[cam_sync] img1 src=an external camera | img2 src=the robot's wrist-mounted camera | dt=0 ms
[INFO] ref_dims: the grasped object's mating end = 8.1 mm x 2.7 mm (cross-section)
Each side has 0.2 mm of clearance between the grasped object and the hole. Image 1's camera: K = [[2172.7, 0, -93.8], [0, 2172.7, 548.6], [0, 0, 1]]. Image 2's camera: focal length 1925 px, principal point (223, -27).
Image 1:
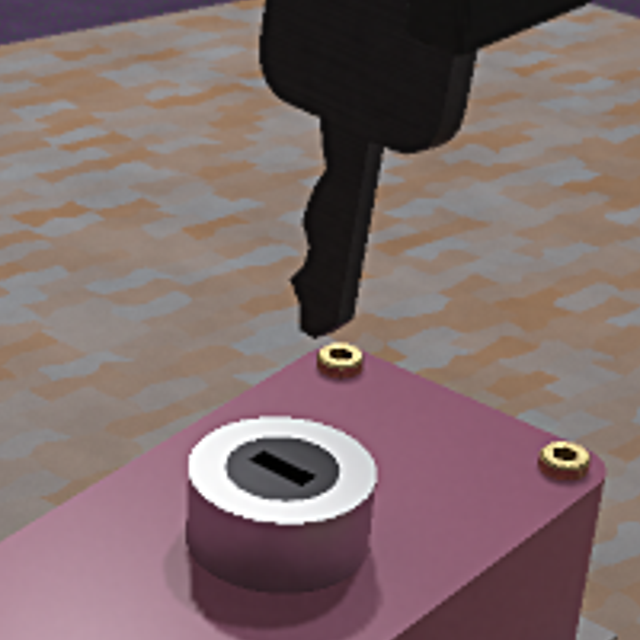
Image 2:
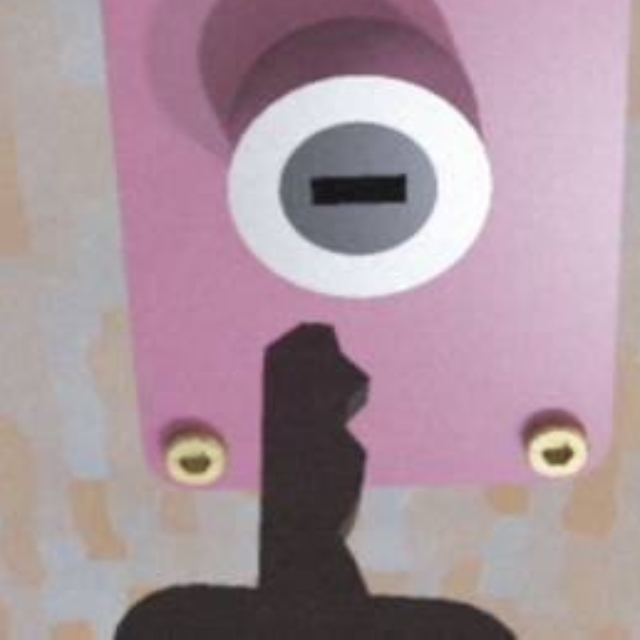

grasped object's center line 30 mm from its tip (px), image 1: (357, 85)
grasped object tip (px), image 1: (315, 332)
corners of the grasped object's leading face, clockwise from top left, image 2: (301, 321), (333, 323), (330, 349), (299, 347)

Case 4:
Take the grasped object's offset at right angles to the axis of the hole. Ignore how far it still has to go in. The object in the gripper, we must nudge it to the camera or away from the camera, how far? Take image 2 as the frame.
Away from the camera, 1 mm.

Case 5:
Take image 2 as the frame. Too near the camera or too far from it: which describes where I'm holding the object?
Too near the camera.
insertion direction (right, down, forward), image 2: [0.03, -0.45, 0.89]
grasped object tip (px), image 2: (315, 335)

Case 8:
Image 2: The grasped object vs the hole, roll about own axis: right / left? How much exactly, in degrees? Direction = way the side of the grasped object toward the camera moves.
right, 6°
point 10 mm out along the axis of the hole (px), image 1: (287, 400)

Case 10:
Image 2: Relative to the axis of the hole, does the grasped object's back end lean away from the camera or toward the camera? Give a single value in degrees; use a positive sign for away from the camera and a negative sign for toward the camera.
7

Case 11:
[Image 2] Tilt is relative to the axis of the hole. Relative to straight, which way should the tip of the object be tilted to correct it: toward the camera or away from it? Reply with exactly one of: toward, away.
away
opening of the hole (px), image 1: (282, 468)
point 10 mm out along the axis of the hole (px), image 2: (362, 256)
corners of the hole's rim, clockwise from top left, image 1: (247, 460), (263, 450), (317, 476), (301, 487)
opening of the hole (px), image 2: (358, 189)
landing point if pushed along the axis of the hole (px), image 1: (303, 484)
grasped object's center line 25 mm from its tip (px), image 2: (318, 601)
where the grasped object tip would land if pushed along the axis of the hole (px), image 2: (312, 182)

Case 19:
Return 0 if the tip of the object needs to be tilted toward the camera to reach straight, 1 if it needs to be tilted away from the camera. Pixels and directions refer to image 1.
1

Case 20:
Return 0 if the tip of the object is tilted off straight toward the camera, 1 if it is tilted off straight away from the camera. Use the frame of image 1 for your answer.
0

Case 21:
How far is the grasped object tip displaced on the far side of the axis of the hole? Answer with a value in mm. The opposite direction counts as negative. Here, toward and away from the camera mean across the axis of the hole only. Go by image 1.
-3
